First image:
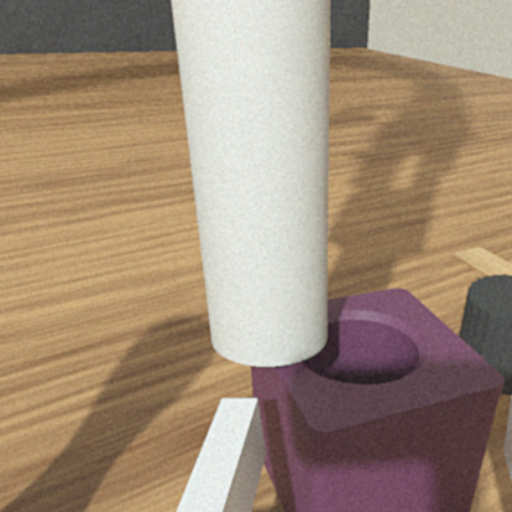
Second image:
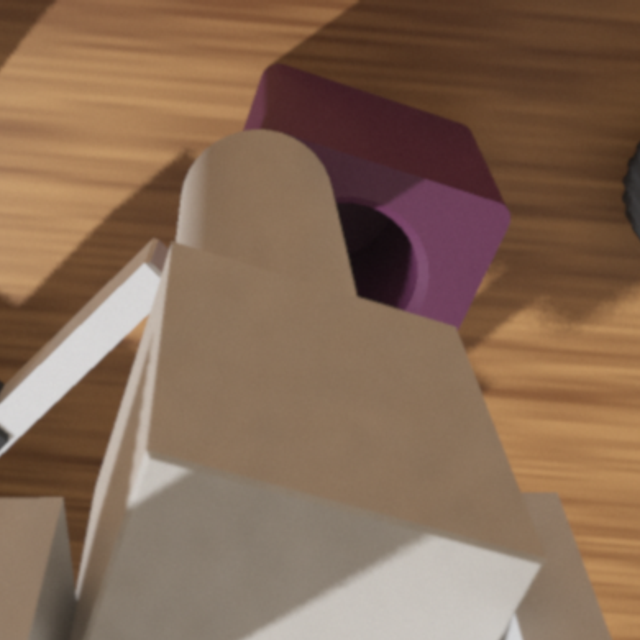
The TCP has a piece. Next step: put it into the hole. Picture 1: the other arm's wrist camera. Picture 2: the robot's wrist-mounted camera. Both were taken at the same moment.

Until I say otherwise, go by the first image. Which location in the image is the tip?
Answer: (270, 336)
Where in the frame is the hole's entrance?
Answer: (360, 343)
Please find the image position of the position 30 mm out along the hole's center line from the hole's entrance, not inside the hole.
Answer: (367, 236)
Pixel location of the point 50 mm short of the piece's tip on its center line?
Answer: (259, 133)
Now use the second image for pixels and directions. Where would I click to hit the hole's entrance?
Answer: (340, 280)
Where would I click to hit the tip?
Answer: (257, 205)
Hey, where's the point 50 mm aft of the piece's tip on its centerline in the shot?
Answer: (262, 309)
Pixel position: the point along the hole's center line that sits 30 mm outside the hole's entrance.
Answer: (349, 350)
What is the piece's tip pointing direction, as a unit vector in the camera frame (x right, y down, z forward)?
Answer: [0.00, -0.51, 0.86]
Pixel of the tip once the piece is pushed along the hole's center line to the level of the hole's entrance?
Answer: (257, 203)
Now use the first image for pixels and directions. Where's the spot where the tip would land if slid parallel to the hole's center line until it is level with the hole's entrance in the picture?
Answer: (270, 338)
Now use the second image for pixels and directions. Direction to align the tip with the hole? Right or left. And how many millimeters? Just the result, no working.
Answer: right, 15.7 mm
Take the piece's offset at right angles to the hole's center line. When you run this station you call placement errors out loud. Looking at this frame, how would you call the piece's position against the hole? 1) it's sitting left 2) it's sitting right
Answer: 1
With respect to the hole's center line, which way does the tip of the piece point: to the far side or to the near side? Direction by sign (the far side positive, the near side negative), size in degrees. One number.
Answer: 3
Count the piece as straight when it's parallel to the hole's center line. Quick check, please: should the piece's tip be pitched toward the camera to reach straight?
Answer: Yes
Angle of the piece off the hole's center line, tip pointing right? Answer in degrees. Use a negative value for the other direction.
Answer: -1
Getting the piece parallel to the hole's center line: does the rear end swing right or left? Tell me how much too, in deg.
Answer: left, 1 degree
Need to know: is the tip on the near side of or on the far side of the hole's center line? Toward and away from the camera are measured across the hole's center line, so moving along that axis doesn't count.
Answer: near side
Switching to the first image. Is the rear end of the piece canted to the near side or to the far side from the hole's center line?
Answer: far side
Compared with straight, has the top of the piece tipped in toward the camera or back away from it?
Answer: It has tipped 3 degrees back away from the camera.
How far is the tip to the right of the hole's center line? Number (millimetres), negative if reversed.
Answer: -23.8
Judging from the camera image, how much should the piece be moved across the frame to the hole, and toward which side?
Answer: 23.8 mm toward the right
